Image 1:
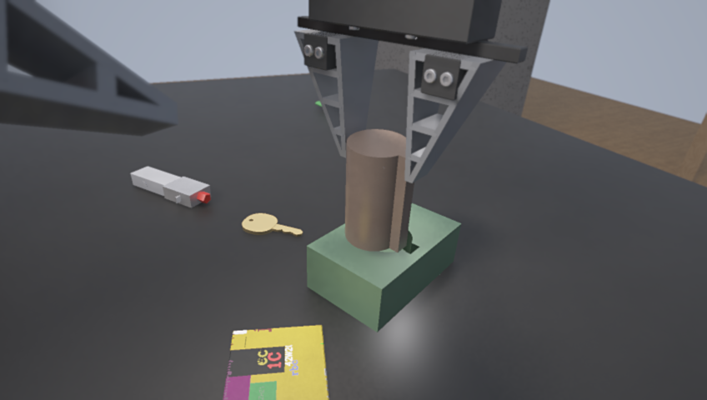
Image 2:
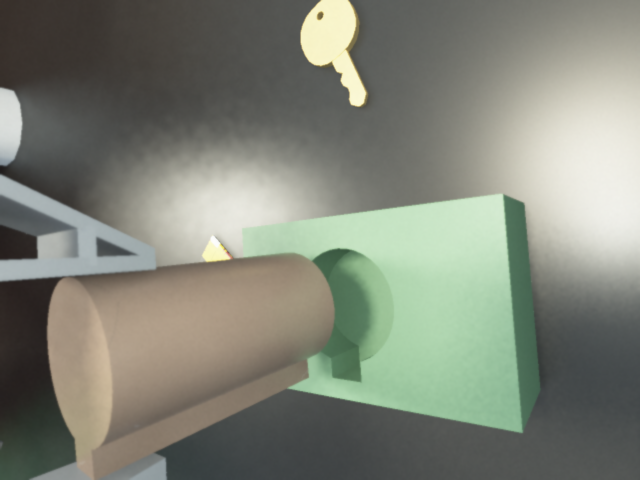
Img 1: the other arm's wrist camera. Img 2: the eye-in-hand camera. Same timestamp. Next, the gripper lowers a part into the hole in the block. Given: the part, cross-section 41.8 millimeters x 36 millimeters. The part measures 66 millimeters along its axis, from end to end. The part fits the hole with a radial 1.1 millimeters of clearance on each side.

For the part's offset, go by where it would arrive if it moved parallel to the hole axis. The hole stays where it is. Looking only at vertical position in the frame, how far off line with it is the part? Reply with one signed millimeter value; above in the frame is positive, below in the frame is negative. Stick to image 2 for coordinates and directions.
+3.7 mm

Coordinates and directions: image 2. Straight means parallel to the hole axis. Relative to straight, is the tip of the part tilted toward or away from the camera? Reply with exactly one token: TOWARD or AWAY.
TOWARD

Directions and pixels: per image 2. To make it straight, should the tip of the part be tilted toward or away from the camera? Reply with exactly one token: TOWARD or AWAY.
AWAY

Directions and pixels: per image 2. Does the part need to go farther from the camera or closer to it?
Closer to the camera, by 13.8 mm.
